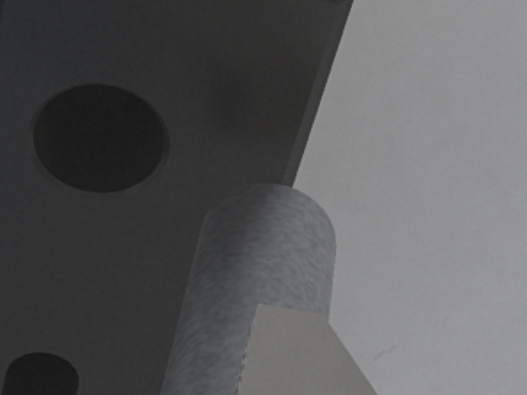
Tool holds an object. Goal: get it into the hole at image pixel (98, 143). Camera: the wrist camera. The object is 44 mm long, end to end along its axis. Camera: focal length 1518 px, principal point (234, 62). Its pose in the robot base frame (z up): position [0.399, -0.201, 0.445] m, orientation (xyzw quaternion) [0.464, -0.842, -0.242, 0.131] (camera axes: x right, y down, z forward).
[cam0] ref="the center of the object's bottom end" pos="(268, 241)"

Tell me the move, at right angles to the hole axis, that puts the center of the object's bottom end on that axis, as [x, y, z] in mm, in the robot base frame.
[10.2, 11.2, 0.0]

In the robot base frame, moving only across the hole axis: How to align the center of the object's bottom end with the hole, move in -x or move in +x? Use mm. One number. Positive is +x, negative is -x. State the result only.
10.2

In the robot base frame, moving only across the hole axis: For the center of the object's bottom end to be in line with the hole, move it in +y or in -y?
+y

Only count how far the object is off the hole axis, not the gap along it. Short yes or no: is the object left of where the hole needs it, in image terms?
No

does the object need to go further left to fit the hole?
yes

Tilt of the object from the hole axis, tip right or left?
right

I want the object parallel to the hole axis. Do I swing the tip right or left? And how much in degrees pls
left, 7°

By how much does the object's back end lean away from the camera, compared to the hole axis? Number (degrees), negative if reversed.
-5

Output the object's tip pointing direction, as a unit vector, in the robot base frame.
[-0.13, -0.05, -0.99]

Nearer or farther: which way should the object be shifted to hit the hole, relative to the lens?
Nearer
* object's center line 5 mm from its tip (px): (262, 275)
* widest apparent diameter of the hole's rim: 132 px
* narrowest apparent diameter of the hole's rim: 107 px
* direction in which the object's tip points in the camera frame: [0.12, -0.45, 0.89]
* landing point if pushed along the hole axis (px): (266, 167)
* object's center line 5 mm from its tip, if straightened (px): (269, 280)
